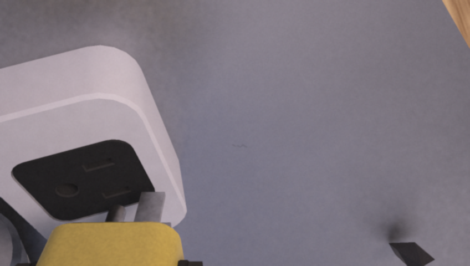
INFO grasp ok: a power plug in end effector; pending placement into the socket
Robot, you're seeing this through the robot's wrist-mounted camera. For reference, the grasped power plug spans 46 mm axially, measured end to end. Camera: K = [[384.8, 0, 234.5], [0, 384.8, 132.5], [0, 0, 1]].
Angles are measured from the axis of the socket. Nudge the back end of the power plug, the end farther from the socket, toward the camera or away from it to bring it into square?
Away from it

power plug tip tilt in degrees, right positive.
14.3

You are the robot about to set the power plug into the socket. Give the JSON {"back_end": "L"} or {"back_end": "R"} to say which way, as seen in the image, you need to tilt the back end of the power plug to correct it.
{"back_end": "R"}

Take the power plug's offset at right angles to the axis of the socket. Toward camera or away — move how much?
6.1 mm toward the camera.

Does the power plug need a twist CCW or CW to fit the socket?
It needs an 8.0° twist CCW.

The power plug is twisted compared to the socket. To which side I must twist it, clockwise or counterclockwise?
Counterclockwise

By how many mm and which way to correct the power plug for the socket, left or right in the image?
13.0 mm left

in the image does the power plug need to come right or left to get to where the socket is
left

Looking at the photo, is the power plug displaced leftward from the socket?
No
